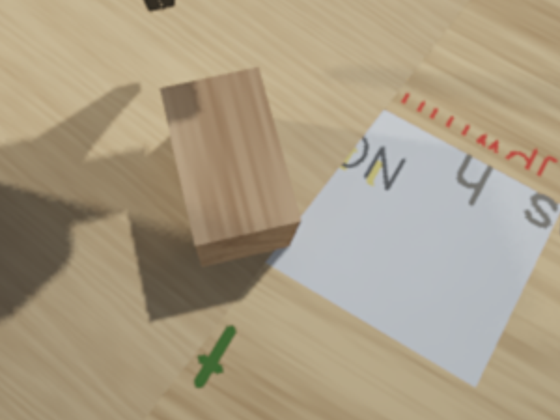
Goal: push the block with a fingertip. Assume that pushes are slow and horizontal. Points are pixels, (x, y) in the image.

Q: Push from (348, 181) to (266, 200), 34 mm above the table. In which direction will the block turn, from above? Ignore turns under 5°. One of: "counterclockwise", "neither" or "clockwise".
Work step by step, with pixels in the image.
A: In the image, it goes mostly left.
The center of mass is at (228, 172). Projected to the push's height, it's at (228, 158).
The push's line passes below the center of mass.
Pushing left, below the center of mass, turns it clockwise.
Answer: clockwise
